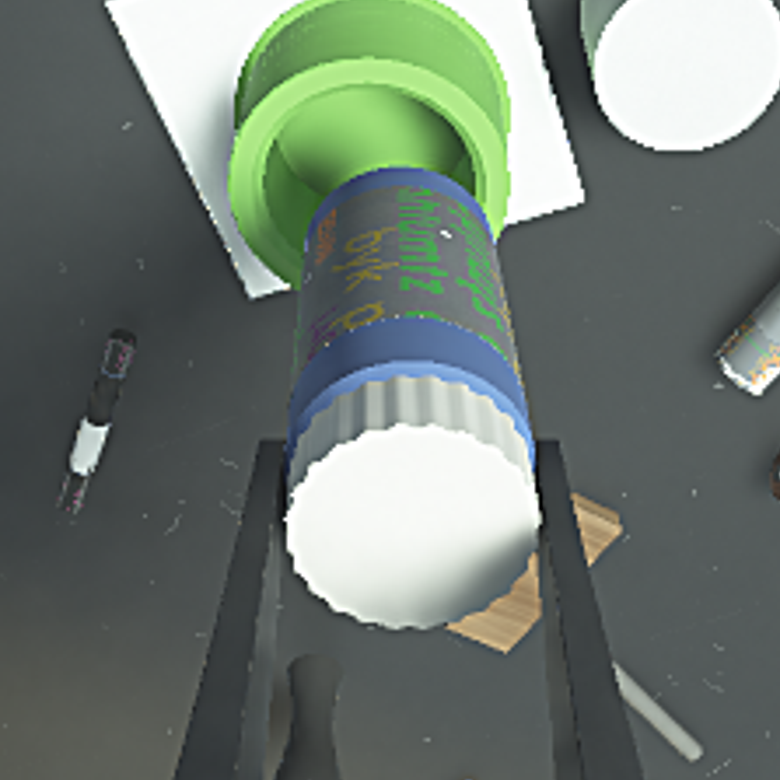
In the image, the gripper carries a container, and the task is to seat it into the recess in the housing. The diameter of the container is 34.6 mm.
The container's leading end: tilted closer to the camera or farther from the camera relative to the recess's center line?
farther

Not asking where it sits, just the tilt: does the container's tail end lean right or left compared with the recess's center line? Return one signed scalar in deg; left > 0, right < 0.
-1

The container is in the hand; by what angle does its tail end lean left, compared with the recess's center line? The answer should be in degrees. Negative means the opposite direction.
-1

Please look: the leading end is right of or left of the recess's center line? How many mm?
right, 6 mm

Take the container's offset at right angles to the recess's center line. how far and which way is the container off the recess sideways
6 mm right

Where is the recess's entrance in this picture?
(369, 192)

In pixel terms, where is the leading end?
(399, 251)

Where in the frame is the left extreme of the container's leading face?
(315, 249)

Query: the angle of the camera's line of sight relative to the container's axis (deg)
25°

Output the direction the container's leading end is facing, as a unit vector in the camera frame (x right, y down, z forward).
[-0.03, -0.52, 0.85]

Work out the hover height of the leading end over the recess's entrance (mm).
22 mm

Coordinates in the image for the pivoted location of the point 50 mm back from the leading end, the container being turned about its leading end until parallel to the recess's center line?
(397, 423)

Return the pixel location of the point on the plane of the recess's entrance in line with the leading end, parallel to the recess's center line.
(400, 193)
